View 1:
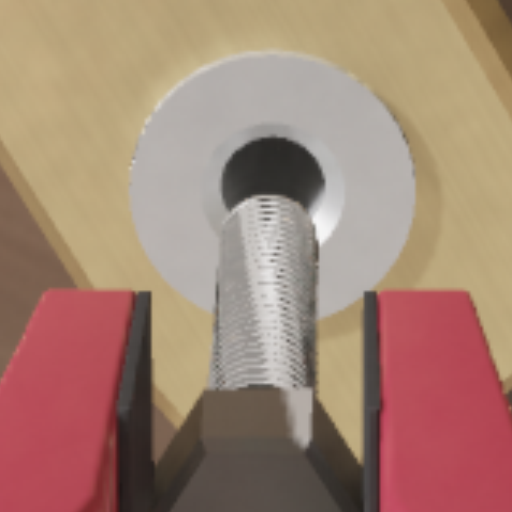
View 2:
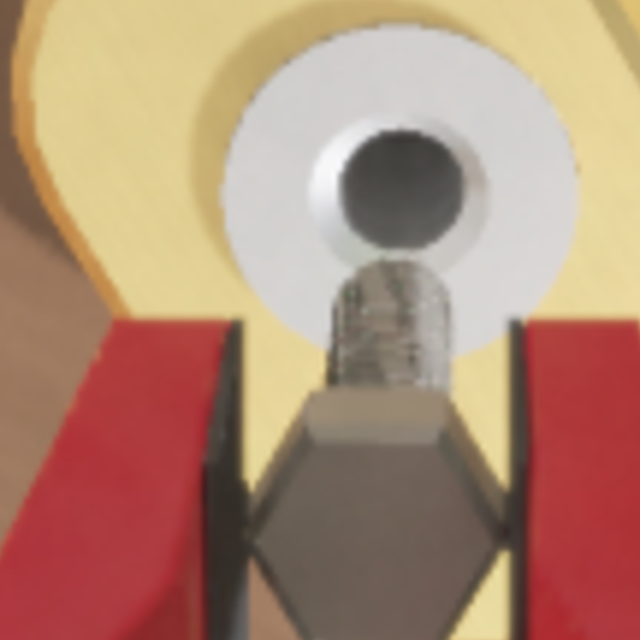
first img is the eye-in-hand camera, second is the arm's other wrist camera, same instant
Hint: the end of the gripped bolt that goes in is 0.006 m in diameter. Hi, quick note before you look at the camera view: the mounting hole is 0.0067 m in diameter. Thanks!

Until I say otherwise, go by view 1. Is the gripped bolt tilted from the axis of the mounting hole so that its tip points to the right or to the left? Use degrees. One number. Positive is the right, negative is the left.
0

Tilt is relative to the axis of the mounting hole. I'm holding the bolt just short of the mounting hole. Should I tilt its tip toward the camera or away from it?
Away from the camera.

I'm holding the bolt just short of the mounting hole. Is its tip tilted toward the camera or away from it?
Toward the camera.

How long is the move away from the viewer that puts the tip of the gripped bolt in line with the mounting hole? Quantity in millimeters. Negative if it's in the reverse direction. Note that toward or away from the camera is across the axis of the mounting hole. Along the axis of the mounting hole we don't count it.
1.5

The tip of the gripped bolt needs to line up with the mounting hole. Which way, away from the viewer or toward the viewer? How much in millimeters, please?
away, 1.5 mm

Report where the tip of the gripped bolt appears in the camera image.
(269, 238)

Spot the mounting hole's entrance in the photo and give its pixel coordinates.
(272, 192)

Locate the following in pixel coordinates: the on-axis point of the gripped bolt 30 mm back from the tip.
(258, 471)

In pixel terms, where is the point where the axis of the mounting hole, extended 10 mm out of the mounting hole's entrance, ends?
(269, 241)

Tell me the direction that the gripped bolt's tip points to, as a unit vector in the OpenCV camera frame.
[0.00, -0.34, 0.94]

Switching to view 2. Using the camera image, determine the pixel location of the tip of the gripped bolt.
(393, 315)

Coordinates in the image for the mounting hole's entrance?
(400, 198)

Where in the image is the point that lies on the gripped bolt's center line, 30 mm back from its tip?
(378, 498)

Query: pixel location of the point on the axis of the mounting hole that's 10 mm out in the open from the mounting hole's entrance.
(396, 259)

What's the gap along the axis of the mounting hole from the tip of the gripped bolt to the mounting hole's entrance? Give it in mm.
13.9 mm

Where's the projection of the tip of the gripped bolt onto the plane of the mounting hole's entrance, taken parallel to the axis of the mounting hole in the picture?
(398, 225)

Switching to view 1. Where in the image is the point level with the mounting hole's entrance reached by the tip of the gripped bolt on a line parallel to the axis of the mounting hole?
(273, 169)
